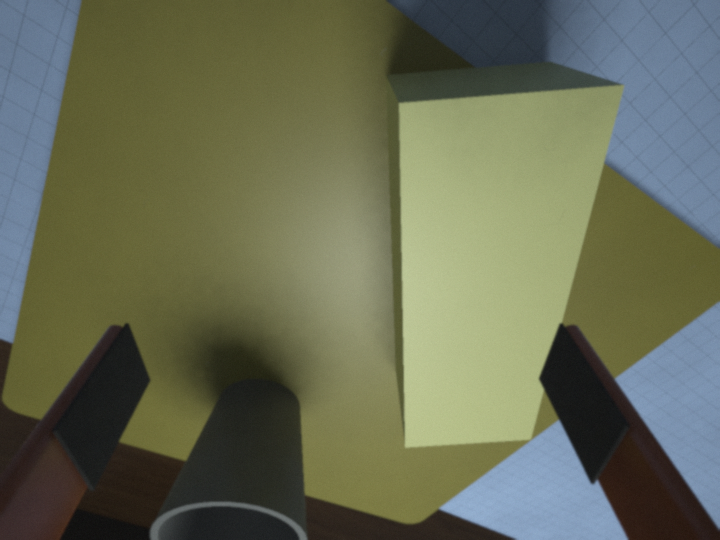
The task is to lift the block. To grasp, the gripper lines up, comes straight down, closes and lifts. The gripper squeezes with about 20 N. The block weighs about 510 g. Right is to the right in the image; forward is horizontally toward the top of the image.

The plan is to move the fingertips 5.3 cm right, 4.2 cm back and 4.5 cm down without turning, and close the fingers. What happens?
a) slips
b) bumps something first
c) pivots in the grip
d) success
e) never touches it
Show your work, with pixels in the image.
Open fingertips: (362, 344) and (607, 344)
Their height above the table: 6.2 cm
Way in: clear.
Between the pads: nothing. They close 1.1 cm short of it.
Answer: e
